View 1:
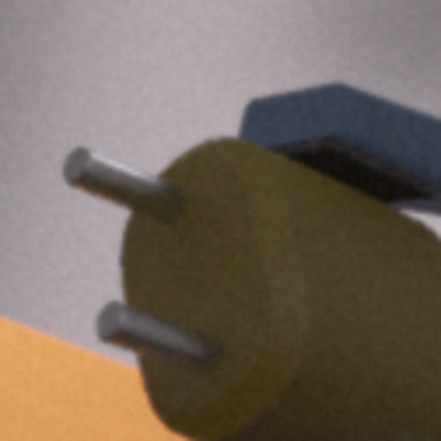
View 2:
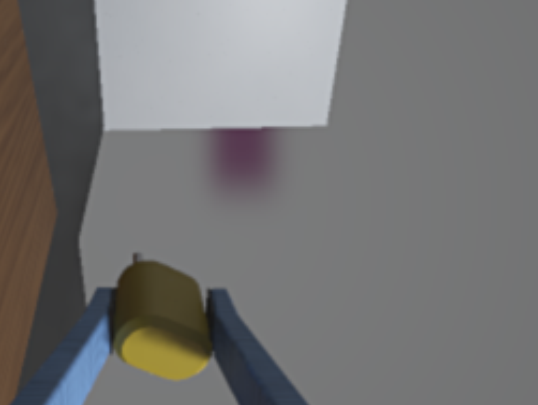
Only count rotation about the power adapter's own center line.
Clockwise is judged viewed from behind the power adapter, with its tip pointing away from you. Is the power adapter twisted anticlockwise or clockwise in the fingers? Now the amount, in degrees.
30 deg clockwise
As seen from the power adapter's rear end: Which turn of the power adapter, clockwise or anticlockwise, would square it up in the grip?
anticlockwise
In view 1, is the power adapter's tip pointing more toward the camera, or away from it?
toward
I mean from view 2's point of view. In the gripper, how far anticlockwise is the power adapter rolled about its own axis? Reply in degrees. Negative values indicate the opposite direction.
-30
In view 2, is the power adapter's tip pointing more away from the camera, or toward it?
away
